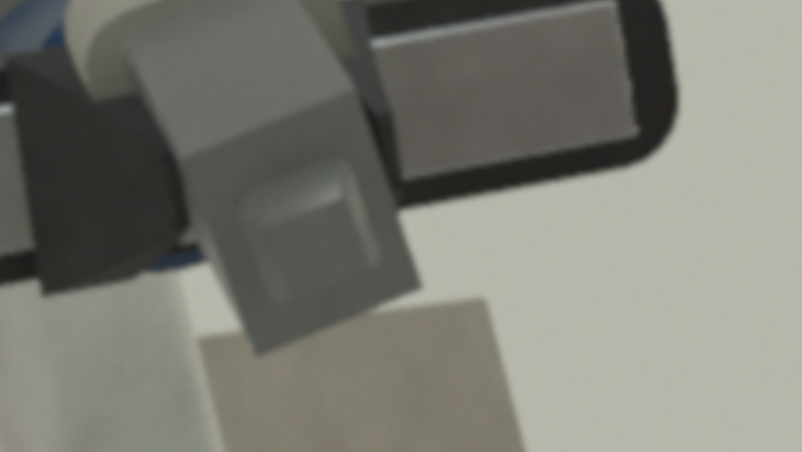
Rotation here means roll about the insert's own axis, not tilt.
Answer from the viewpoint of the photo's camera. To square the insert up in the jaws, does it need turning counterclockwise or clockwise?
Clockwise
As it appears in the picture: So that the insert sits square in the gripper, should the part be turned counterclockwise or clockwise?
Clockwise
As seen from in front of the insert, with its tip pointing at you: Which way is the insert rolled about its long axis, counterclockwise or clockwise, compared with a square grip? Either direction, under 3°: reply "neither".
Counterclockwise
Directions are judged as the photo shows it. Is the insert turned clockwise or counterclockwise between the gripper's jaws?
Counterclockwise
